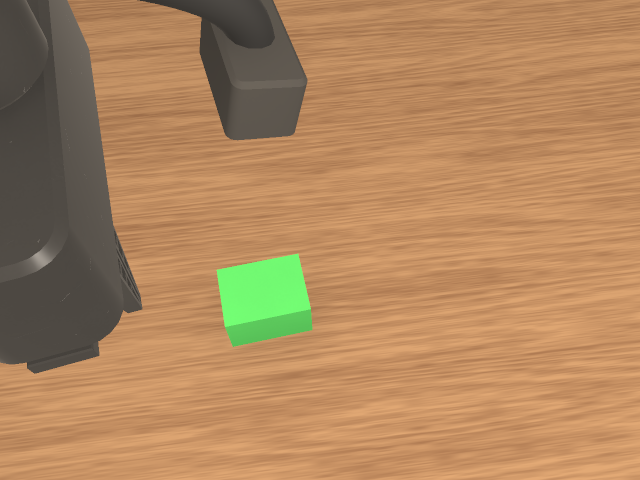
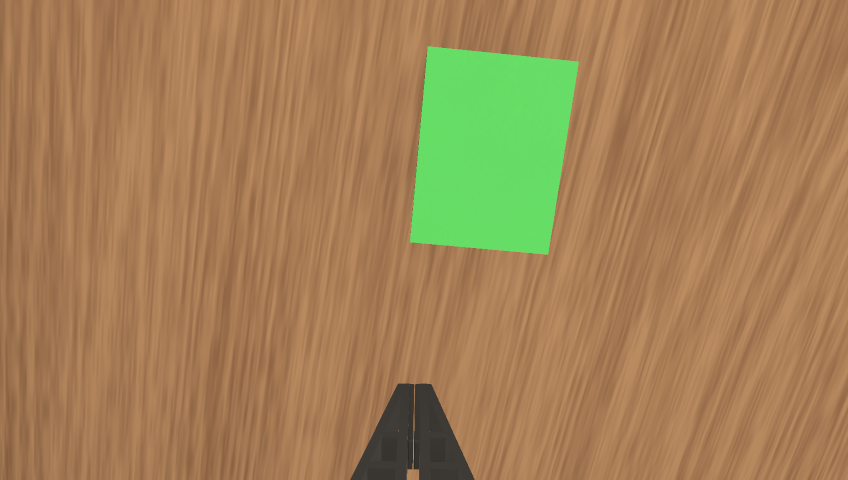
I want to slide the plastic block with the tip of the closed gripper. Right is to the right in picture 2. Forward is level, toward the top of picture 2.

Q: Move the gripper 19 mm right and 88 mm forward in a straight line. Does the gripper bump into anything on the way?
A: Yes
